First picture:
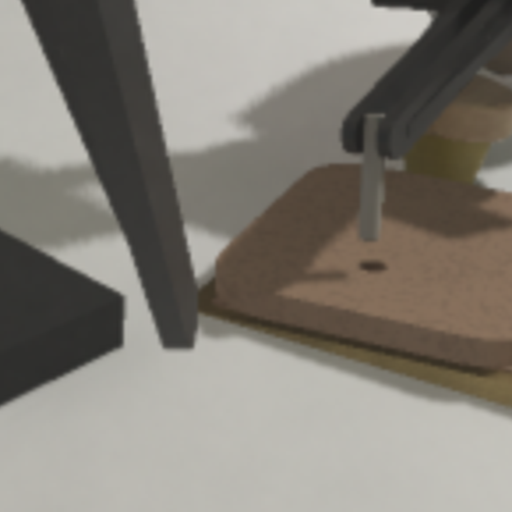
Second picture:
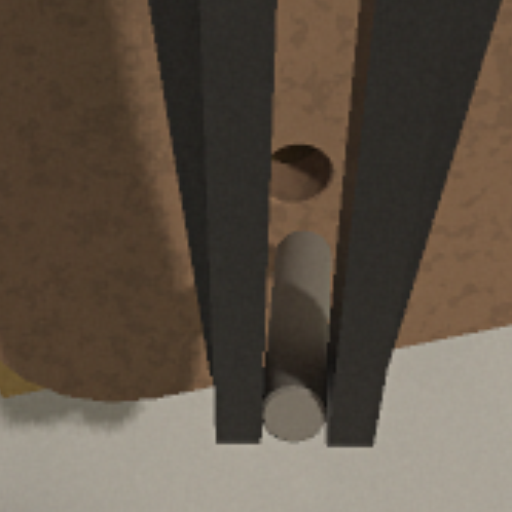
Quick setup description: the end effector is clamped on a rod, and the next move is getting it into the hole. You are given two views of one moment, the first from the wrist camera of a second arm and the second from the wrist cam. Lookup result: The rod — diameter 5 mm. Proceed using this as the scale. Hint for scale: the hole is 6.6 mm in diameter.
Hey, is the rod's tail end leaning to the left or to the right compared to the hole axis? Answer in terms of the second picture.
left

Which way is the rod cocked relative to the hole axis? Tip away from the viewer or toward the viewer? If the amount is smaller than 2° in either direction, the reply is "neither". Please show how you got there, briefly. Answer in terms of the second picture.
Tip at (303, 254)
20 mm back along its center line: (296, 363)
If it were straight, that would be at (330, 405)
The difference has a component of 42.4 px toward the viewer
At about 8.94 px/mm, that's 42.4 / 8.94 = 4.7 mm
Its tail end leans asin(4.7 / 20) = 14° that way, so its tip points away from the viewer
=> away

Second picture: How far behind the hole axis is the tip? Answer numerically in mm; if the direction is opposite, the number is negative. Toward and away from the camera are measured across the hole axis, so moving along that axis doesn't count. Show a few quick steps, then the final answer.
The second picture: tip at (303, 254), hole at (295, 175)
The first picture: tip at (368, 239), hole at (372, 265)
Let g be the gap along the axis, d the offset away from the second picture's camera, and s the offset to the right in the second picture
s ≈ -0.6 mm
In the second picture it looks 7.1 mm out along the axis: 0.59 g + 0.8 d = 7.1
In the first picture it looks 5.6 mm out along the axis: 0.91 g - 0.4 d - 0.11 s = 5.6
Solving: g = 7.5 mm, d = 3.3 mm
=> 3.3

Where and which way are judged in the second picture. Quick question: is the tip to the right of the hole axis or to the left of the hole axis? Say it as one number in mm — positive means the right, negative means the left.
-0.6
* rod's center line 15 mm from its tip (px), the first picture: (372, 173)
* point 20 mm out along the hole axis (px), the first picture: (380, 184)
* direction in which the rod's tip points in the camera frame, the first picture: [-0.05, 0.97, 0.24]
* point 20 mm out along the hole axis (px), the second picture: (321, 315)
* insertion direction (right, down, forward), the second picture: [-0.02, -0.69, 0.72]
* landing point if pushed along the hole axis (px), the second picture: (294, 204)
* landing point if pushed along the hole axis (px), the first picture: (365, 270)

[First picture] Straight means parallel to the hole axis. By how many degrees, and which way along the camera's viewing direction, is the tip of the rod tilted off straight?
15° toward the camera

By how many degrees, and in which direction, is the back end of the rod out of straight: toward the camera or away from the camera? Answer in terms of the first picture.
15°, away from the camera
